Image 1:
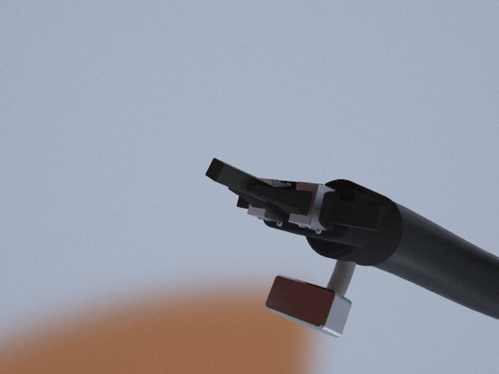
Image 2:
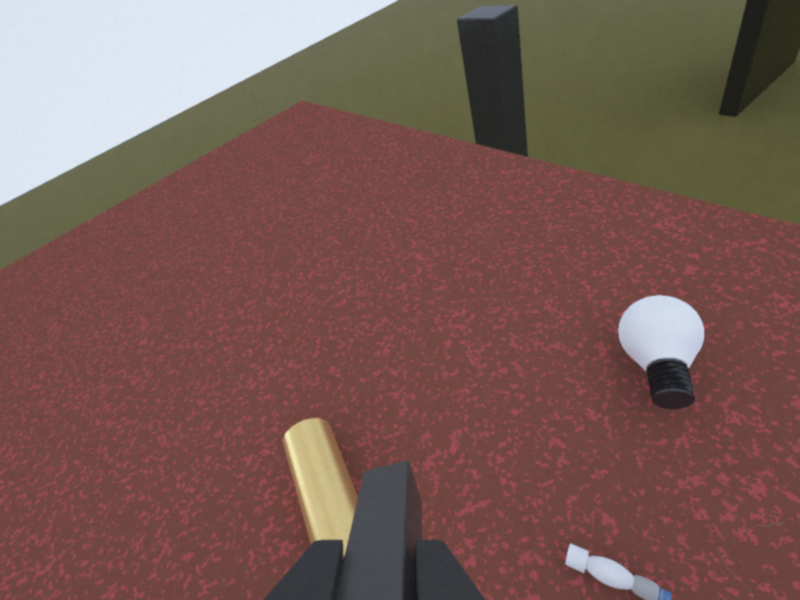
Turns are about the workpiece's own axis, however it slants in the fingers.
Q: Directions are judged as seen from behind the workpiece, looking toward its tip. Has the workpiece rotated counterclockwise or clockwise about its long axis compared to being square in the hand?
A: counterclockwise

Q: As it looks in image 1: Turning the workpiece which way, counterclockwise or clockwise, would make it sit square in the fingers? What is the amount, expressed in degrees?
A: counterclockwise, 17°

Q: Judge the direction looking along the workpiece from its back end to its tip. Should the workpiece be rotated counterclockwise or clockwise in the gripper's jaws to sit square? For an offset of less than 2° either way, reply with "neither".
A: clockwise

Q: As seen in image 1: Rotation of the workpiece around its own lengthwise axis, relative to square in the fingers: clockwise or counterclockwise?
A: clockwise
